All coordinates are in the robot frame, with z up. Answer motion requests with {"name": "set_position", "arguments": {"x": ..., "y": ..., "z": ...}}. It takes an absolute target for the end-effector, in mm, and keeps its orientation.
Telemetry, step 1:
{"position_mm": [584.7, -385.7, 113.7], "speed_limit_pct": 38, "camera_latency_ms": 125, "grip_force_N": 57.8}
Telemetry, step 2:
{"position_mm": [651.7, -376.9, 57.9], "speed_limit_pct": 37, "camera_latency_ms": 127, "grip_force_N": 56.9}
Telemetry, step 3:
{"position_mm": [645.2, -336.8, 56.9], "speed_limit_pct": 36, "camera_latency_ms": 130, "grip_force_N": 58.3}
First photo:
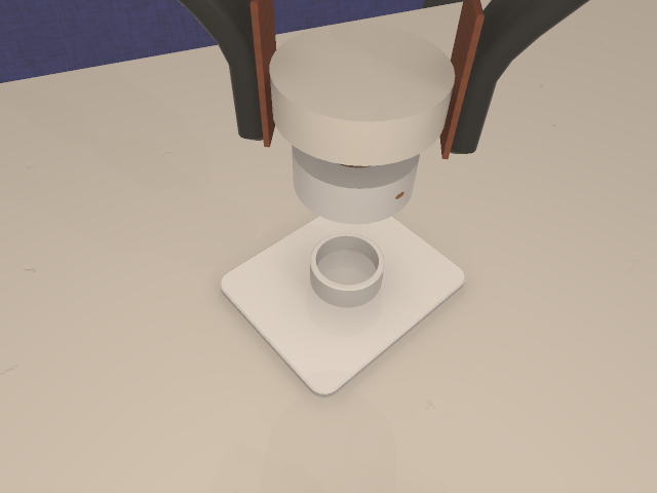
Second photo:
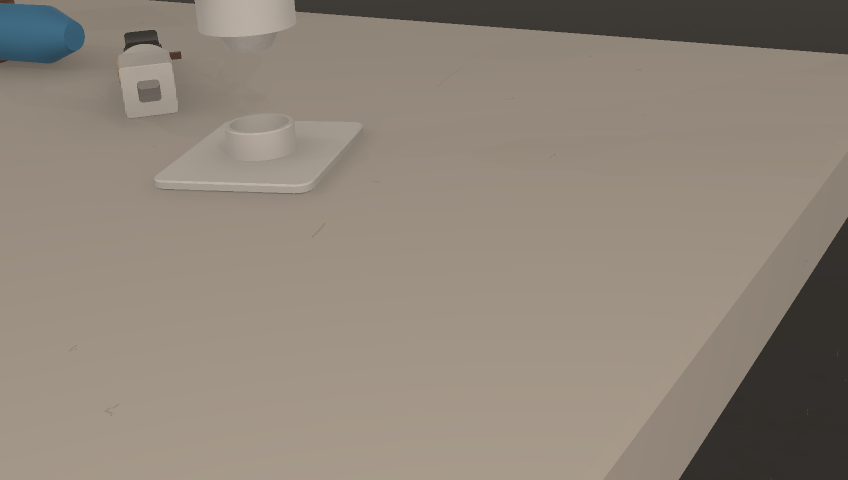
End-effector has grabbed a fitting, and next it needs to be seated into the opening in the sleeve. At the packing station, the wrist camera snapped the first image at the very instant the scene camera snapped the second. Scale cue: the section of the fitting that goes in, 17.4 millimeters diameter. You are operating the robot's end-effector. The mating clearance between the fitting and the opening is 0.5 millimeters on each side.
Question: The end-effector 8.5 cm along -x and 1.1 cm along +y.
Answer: {"name": "set_position", "arguments": {"x": 560.2, "y": -325.8, "z": 56.9}}
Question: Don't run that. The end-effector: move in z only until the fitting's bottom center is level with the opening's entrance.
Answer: {"name": "set_position", "arguments": {"x": 645.2, "y": -336.8, "z": 32.9}}
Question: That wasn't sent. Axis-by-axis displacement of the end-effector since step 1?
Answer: [60.5, 48.9, -56.8]
